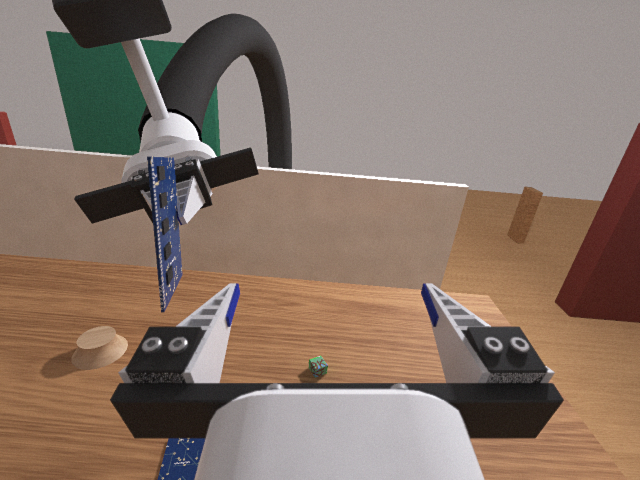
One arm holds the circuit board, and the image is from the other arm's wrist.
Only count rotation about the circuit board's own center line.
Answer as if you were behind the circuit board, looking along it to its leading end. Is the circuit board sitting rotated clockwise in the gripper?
no

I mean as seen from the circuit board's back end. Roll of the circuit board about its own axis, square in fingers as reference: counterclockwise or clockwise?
counterclockwise

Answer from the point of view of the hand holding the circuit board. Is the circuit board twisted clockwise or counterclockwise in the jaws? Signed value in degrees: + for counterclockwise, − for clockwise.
+17

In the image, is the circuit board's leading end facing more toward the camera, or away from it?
toward
